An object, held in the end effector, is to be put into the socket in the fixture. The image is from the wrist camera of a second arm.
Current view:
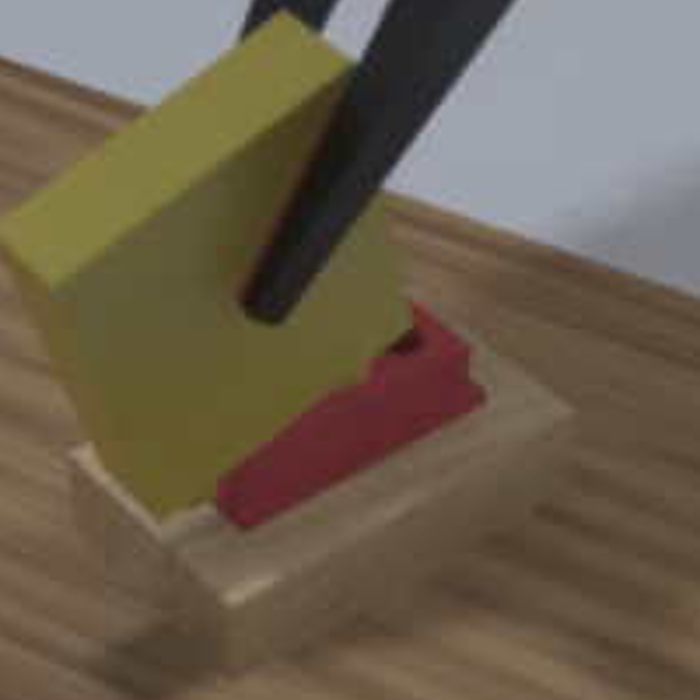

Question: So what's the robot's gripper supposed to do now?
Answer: Tilt the object's rear end 12° right and 12° farther from the camera, pivoting on its tip. Move the object 0.0076 m right and 0.0199 m farther from the camera. Then slide it straight in.

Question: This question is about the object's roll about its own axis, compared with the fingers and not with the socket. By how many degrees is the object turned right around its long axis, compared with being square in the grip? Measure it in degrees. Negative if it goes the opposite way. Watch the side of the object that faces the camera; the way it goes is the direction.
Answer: 12
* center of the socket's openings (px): (329, 374)
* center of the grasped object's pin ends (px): (270, 431)
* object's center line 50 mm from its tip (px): (171, 143)
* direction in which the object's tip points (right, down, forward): [0.19, 0.46, 0.87]
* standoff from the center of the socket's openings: 0.0068 m
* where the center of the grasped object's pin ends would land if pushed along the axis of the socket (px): (269, 471)
